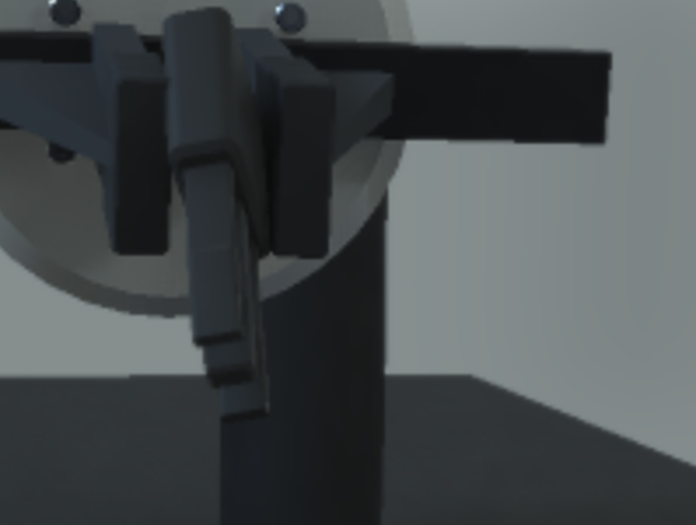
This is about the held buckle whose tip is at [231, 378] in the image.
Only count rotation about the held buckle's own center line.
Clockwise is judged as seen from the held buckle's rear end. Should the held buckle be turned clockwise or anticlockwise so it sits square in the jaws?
anticlockwise
